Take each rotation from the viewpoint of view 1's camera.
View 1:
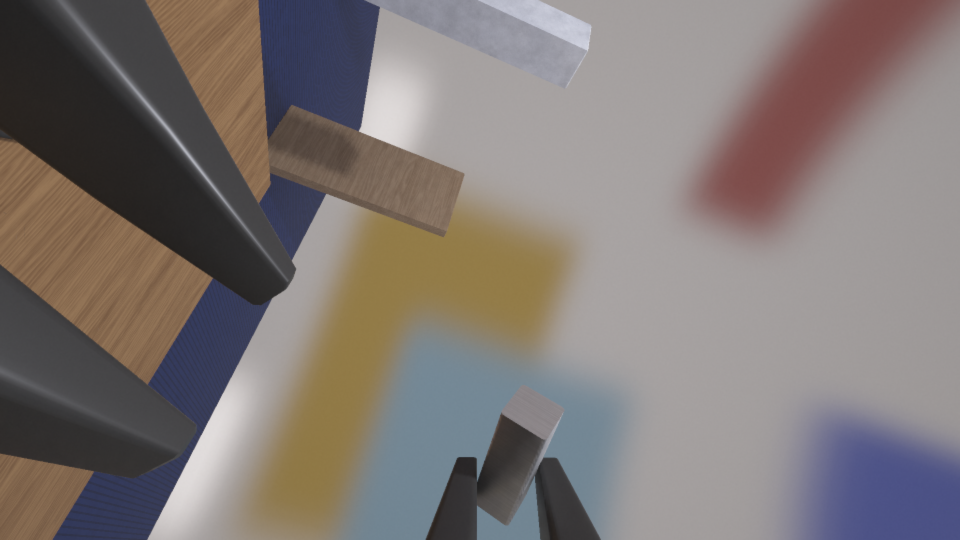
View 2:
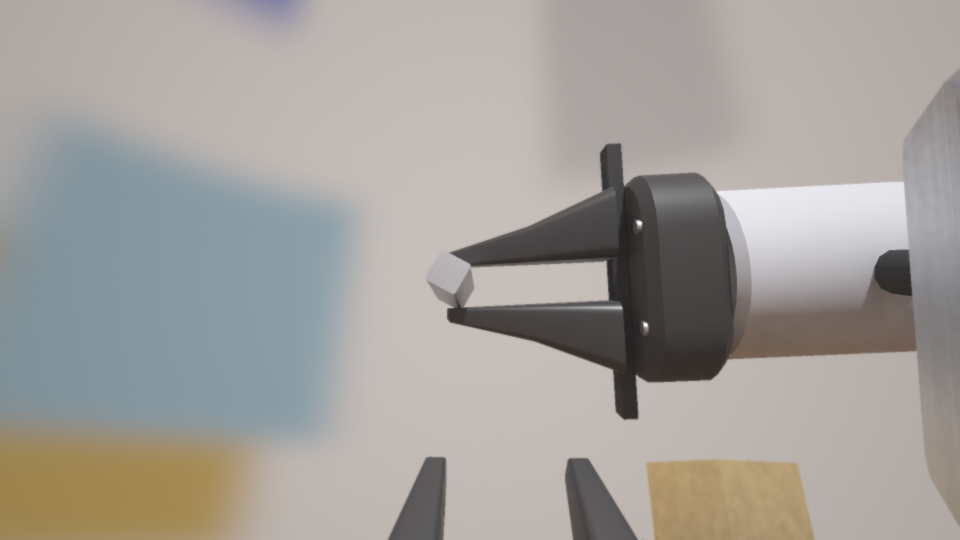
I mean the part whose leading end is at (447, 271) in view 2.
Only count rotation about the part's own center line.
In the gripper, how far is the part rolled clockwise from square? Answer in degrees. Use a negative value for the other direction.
31

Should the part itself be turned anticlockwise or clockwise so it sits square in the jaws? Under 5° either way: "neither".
Anticlockwise

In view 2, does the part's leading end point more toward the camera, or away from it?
Toward
